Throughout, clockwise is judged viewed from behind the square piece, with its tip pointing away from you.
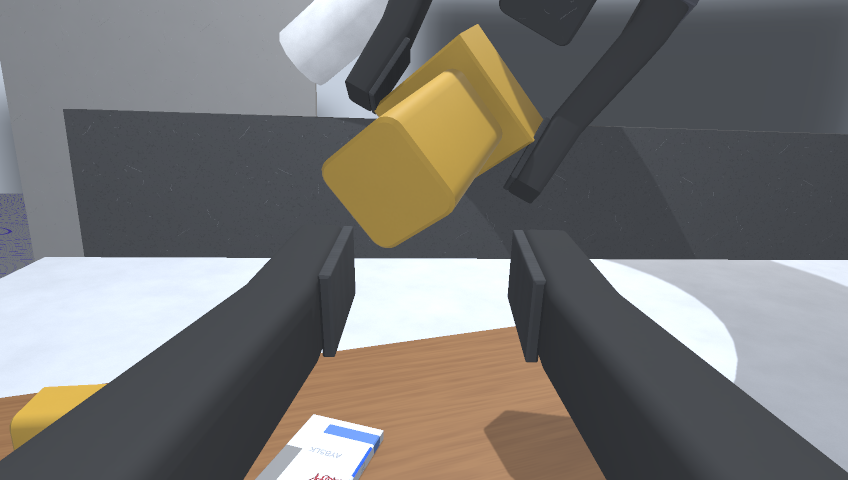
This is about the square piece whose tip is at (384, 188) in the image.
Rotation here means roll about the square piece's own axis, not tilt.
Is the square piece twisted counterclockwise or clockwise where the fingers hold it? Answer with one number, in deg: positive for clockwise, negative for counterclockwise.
-26
